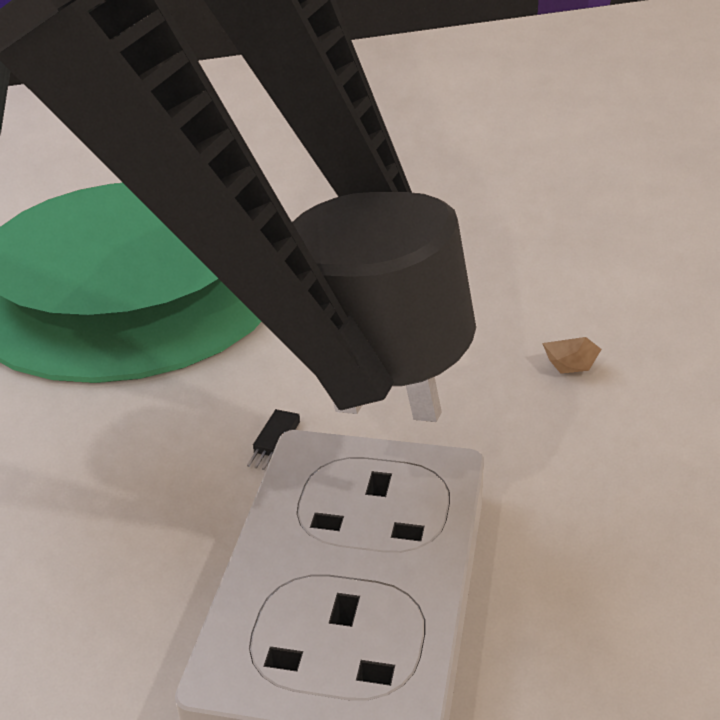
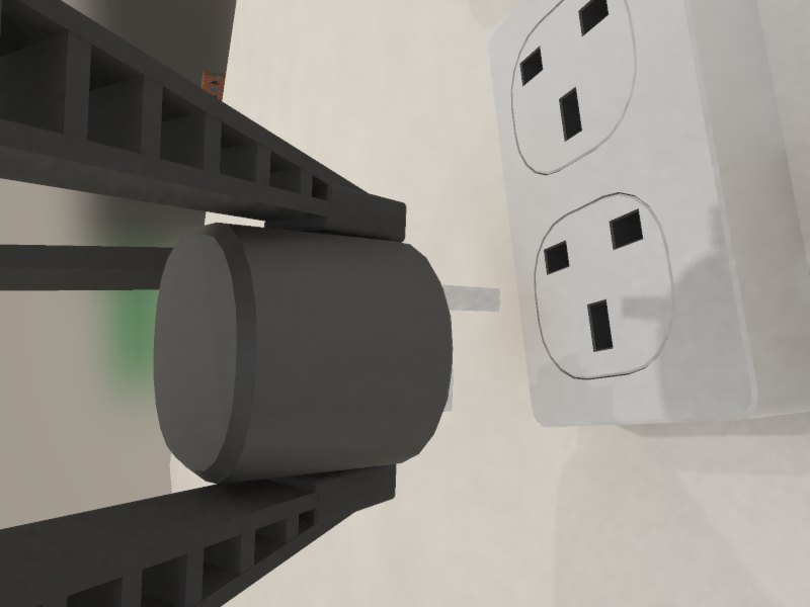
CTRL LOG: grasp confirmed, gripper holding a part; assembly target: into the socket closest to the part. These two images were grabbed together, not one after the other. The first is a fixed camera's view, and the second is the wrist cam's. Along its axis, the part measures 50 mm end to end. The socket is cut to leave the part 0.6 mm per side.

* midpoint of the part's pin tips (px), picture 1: [401, 390]
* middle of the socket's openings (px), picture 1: [373, 502]
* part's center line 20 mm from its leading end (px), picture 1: [386, 328]
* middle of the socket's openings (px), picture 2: [594, 289]
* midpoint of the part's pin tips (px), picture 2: [449, 349]
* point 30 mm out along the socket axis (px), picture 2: [467, 290]
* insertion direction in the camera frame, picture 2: [0.91, -0.02, 0.42]
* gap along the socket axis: 32 mm
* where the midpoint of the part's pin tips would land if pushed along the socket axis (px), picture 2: [582, 342]
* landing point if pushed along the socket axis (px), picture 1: [401, 480]

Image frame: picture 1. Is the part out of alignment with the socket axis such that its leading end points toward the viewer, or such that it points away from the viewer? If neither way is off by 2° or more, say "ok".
ok

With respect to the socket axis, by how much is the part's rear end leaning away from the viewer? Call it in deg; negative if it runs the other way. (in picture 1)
0.7

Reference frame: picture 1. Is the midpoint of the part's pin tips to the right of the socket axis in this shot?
yes

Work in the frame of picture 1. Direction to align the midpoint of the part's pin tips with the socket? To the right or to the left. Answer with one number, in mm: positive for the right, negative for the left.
-8

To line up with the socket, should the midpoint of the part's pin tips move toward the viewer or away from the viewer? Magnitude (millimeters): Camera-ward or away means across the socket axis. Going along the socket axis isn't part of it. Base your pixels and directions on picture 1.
9 mm toward

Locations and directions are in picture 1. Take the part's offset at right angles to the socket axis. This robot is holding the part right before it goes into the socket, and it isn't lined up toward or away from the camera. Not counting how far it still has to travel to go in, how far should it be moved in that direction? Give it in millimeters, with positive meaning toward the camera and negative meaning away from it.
+9 mm

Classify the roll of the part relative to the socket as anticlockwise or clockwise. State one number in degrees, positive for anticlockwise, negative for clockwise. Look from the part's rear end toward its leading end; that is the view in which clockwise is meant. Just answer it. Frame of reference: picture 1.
-11.4

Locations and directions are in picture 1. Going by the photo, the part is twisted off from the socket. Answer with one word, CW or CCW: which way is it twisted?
CW

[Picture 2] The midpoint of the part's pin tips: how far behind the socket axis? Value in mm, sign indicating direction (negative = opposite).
5

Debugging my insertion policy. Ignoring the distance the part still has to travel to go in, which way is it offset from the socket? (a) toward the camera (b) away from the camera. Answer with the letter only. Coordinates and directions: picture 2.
b

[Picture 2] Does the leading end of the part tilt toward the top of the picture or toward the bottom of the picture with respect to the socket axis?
down

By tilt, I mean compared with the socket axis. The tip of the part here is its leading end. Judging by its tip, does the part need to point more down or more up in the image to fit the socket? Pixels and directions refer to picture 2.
up
